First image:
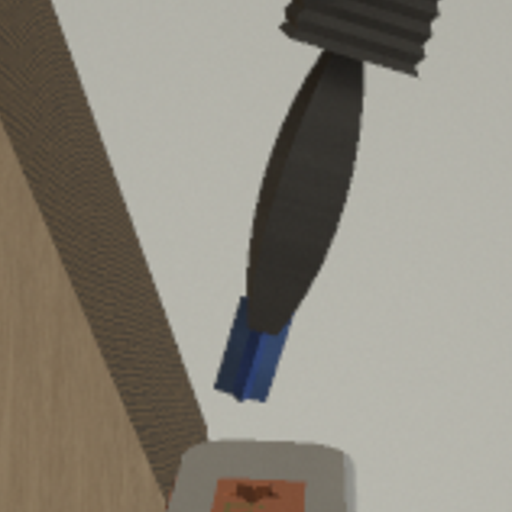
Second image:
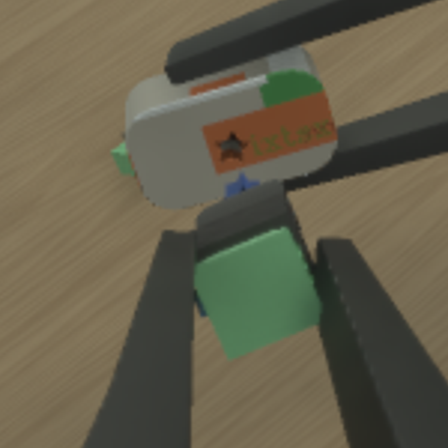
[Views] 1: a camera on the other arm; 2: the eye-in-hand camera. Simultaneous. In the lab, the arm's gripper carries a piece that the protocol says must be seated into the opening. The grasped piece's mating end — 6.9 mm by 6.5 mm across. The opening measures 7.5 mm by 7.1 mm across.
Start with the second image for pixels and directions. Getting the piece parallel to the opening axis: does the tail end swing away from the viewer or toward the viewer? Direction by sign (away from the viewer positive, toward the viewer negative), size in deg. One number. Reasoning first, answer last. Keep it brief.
If it were straight, the piece would be seen about 29° from end-on
It's seen about 14° from end-on
Its tail end leans 29 - 14 = 15° toward the viewer, so its tip points away from the viewer
Answer: 15

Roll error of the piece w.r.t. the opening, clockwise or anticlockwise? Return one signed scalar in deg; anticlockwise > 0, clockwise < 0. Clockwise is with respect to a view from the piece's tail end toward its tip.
7

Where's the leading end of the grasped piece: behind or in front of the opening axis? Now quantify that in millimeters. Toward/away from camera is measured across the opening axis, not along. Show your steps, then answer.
The second image: tip at (242, 188), opening at (232, 148)
The first image: tip at (239, 393), opening at (252, 492)
Let g be the gap along the axis, d the offset away from the second image's camera, and s the offset to the right in the second image
s ≈ 0.7 mm
In the second image it looks 7.9 mm out along the axis: 0.45 g + 0.89 d = 7.9
In the first image it looks 12.4 mm out along the axis: 0.93 g + 0.06 d - 0.37 s = 12.4
Solving: g = 13.5 mm, d = 2.1 mm
Answer: Behind, 2.1 mm
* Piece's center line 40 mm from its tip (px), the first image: (339, 70)
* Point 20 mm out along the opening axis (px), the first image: (257, 342)
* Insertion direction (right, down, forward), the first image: [-0.02, 0.93, 0.37]
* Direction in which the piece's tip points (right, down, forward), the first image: [-0.28, 0.88, 0.39]
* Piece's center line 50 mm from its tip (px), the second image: (254, 267)
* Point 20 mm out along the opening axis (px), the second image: (240, 196)
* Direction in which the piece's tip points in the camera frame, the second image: [-0.02, -0.22, 0.97]
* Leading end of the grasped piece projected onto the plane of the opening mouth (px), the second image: (237, 156)
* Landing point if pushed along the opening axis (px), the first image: (236, 492)
